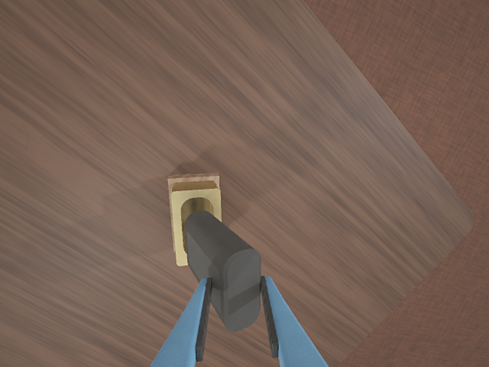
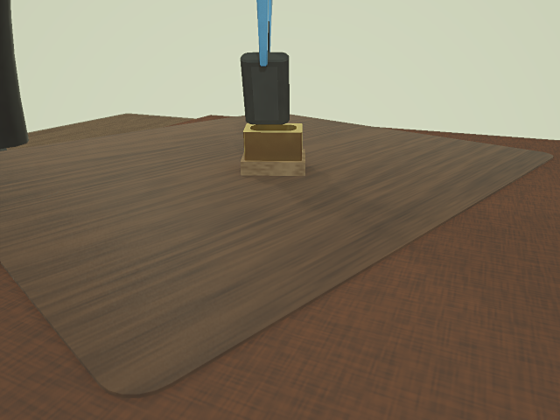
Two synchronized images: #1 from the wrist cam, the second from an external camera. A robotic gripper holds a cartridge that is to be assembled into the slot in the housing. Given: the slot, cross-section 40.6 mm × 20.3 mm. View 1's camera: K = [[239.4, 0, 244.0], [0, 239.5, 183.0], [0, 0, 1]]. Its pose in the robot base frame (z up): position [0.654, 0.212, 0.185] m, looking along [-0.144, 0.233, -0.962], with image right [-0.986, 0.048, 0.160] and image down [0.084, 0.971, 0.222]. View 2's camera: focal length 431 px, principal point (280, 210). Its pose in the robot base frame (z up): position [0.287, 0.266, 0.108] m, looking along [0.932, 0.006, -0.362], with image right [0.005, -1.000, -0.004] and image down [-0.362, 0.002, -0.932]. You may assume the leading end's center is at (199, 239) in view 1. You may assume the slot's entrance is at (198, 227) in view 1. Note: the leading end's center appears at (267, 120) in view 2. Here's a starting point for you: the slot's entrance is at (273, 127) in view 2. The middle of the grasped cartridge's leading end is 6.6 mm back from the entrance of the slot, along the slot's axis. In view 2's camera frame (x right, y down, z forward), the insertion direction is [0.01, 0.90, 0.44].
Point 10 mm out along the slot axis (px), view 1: (199, 234)
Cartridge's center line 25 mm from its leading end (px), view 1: (215, 258)
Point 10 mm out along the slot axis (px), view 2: (273, 116)
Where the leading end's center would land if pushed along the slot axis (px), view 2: (267, 127)
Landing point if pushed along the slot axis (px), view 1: (198, 235)
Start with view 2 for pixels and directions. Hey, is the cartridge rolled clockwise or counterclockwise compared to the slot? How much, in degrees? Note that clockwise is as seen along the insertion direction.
0 deg
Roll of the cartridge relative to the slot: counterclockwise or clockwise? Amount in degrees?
0 deg
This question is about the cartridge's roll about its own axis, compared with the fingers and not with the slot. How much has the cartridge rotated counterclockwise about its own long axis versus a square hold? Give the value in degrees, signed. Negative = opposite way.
0
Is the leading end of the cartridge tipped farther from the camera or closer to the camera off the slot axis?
Farther
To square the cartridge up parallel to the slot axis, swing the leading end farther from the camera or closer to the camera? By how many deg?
15 deg closer
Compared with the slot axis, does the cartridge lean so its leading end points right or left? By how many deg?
1 deg right
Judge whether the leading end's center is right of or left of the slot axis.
Left
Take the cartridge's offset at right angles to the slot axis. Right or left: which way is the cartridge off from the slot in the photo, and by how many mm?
Left, 5.0 mm
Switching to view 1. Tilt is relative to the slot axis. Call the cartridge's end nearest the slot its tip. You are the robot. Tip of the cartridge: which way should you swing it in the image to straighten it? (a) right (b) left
a
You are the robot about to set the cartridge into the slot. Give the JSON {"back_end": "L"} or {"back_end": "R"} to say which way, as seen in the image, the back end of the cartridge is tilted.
{"back_end": "R"}
